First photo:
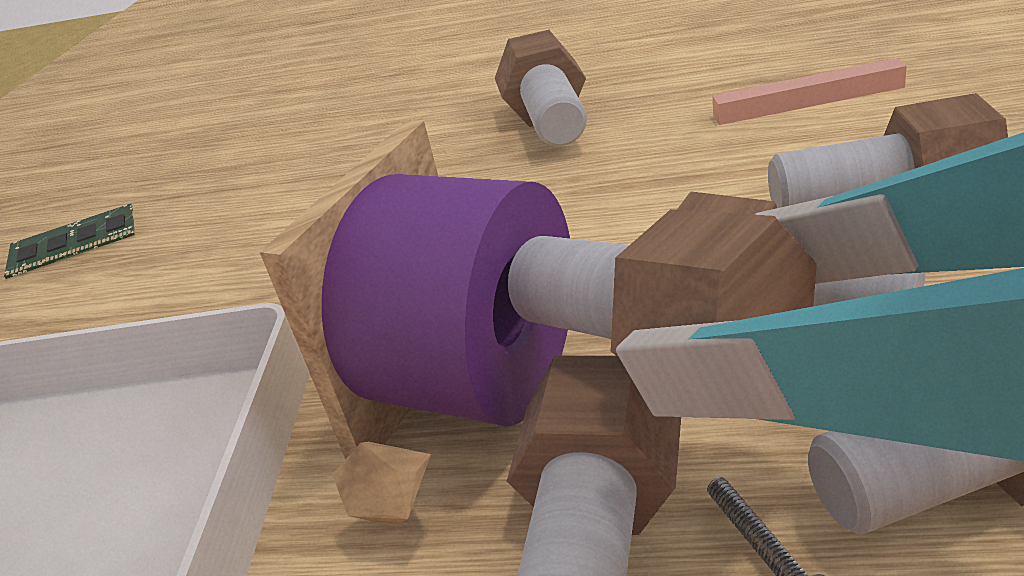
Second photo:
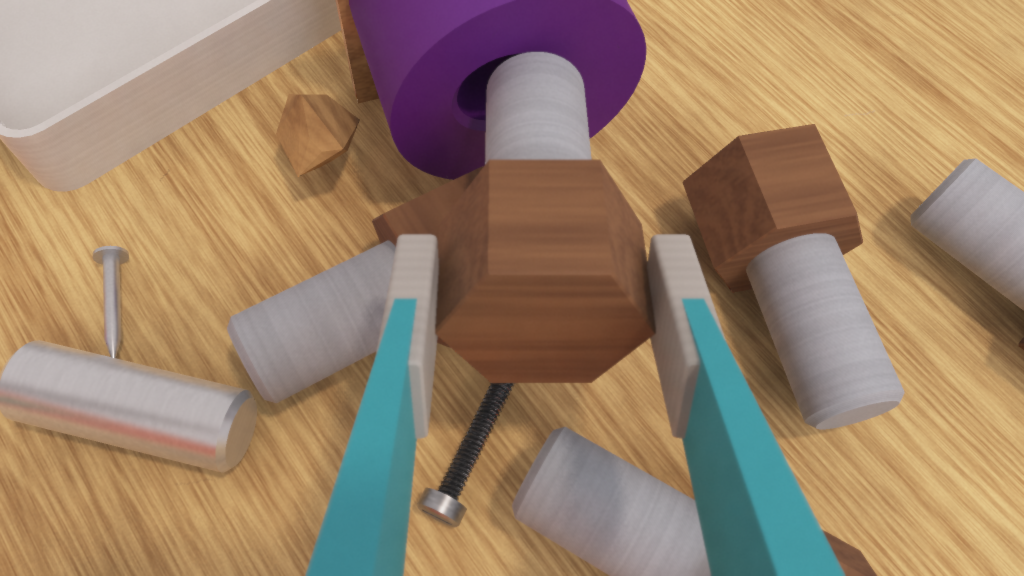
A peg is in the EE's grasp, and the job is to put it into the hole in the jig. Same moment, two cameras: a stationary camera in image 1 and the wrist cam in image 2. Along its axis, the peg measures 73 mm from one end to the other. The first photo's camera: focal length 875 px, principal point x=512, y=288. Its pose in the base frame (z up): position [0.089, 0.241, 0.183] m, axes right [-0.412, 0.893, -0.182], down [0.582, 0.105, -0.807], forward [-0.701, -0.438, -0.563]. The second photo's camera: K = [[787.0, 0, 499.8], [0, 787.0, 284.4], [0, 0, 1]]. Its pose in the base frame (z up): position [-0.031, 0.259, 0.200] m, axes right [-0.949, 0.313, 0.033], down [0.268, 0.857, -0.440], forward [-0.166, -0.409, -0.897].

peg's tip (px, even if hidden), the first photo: x=535, y=278
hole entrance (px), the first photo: x=516, y=304
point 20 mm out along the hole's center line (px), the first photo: x=584, y=312
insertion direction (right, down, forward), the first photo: [-0.89, -0.10, 0.44]
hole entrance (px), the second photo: x=504, y=94
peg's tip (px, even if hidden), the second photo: x=535, y=87
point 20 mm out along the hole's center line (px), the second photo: x=531, y=157
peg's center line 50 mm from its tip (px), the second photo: x=541, y=242
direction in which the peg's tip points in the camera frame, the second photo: [0.00, -0.79, 0.61]
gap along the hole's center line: 0.4 cm
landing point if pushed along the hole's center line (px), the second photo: x=529, y=76
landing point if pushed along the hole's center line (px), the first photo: x=523, y=277

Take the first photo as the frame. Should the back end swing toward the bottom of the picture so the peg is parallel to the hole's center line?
no

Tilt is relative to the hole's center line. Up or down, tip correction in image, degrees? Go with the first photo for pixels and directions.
Down 2.3°

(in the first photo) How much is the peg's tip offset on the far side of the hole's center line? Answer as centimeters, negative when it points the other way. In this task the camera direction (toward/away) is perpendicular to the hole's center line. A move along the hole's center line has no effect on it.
0.2

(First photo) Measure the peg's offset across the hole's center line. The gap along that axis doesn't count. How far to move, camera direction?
2 mm toward the camera.

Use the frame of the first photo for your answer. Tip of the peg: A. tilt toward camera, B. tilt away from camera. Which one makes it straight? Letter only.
A

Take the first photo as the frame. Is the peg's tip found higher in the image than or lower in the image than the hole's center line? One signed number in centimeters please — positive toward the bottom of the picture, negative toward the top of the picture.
-0.8

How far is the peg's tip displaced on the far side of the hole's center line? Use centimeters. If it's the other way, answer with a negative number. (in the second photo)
-0.3

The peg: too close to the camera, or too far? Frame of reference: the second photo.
Too close
